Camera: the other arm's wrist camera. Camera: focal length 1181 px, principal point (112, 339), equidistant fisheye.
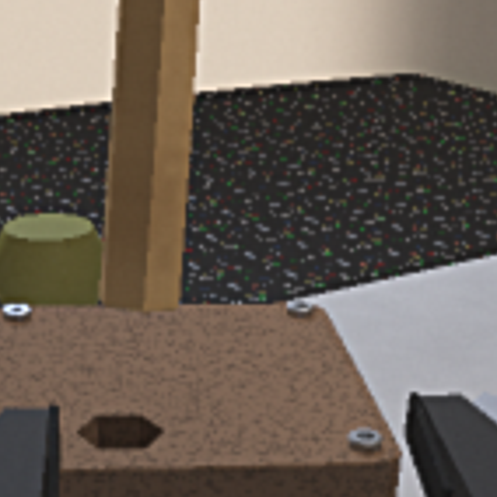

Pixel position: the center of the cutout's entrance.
(120, 431)
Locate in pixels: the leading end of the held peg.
(138, 305)
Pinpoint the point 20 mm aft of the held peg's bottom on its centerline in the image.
(147, 167)
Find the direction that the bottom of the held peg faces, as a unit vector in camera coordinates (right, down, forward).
[-0.06, 0.98, 0.20]
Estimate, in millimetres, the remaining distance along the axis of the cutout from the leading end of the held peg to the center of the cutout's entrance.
20 mm
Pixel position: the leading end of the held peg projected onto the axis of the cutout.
(120, 306)
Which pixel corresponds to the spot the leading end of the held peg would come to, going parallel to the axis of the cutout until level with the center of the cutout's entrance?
(137, 431)
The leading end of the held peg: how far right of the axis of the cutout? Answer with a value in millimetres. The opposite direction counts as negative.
3
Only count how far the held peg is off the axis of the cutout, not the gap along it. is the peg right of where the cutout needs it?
yes
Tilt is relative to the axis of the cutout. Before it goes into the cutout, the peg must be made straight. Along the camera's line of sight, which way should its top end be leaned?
Toward the camera
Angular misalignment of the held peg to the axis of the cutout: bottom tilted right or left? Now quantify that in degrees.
4° left
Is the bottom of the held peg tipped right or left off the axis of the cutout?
Left
